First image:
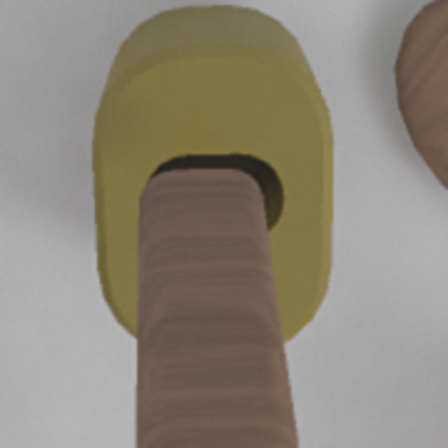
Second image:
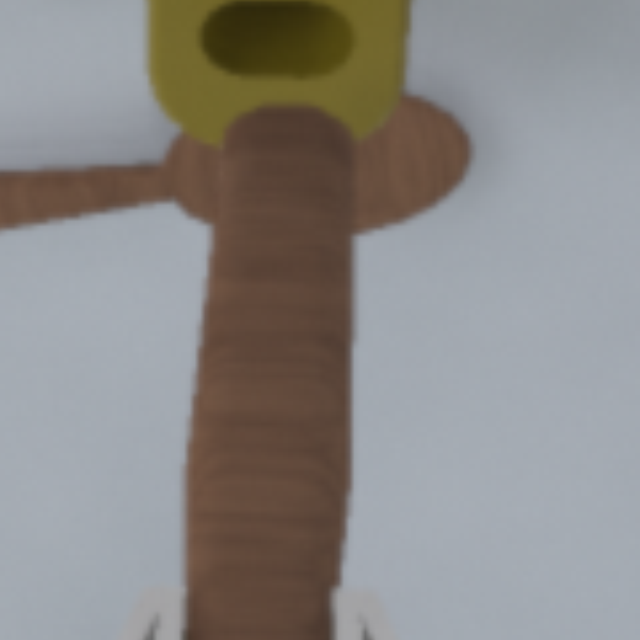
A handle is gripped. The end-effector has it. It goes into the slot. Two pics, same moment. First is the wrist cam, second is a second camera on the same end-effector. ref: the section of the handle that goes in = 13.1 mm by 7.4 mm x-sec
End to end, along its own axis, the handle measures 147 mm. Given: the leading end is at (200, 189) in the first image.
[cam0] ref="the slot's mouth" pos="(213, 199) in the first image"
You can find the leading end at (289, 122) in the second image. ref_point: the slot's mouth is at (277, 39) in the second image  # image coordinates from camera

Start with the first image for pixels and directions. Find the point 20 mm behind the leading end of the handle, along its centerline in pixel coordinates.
(205, 267)
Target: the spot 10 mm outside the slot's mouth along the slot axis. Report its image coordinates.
(214, 220)
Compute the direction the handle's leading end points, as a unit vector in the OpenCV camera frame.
[-0.01, -0.57, 0.82]
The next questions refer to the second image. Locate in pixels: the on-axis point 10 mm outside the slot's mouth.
(275, 102)
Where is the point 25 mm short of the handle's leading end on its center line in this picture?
(280, 267)
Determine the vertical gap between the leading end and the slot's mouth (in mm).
9.3
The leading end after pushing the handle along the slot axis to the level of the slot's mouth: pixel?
(291, 64)
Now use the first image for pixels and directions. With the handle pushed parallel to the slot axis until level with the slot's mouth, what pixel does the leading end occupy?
(199, 171)
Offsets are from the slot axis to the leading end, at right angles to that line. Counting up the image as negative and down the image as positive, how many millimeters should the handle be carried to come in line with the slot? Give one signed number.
+3.3 mm
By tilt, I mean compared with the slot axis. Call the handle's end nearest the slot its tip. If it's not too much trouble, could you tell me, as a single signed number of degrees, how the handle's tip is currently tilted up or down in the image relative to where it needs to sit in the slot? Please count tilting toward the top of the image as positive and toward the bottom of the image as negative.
+9°
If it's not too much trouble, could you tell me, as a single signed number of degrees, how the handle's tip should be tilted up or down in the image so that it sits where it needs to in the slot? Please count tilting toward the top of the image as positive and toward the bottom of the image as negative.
-9°
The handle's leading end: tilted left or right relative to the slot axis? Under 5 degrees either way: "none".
none
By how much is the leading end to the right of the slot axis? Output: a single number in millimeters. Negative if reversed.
-1.6
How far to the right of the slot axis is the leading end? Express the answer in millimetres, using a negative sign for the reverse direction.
-1.6
